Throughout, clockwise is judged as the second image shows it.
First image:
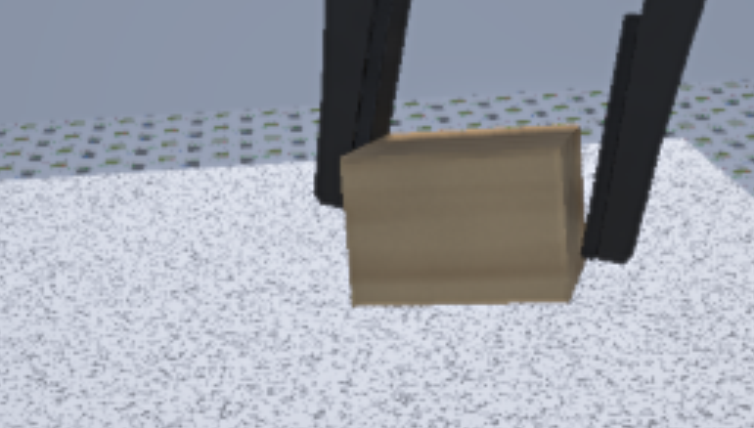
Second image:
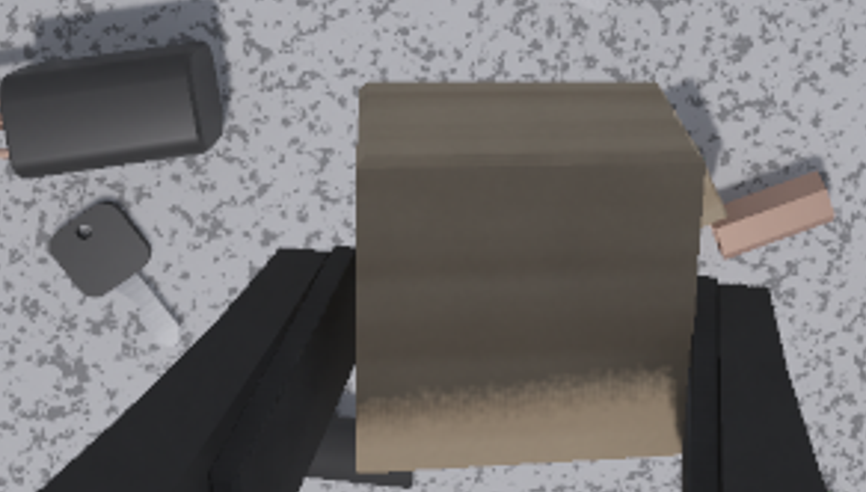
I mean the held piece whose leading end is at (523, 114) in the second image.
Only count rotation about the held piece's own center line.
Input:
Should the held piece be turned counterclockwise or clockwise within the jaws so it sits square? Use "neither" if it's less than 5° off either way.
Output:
Clockwise
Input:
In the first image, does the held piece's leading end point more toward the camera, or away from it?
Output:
Toward
